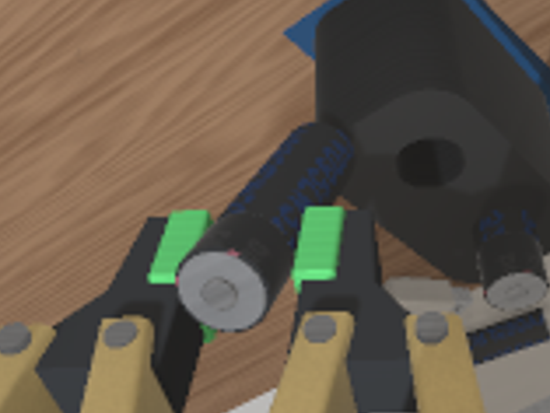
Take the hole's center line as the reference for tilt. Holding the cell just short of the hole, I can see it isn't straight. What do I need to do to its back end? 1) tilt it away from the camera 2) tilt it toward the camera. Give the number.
1
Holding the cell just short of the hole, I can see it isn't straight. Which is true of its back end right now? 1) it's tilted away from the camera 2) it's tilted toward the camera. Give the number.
2
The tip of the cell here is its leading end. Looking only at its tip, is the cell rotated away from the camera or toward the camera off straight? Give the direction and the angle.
Away from the camera, 23°
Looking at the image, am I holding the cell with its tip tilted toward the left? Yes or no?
No
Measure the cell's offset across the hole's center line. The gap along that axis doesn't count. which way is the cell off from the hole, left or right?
left
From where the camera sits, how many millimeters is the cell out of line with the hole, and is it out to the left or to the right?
22 mm, to the left
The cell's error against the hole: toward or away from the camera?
Toward
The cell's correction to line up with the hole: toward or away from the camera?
Away
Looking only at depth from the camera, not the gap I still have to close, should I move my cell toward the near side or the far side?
Toward the far side.
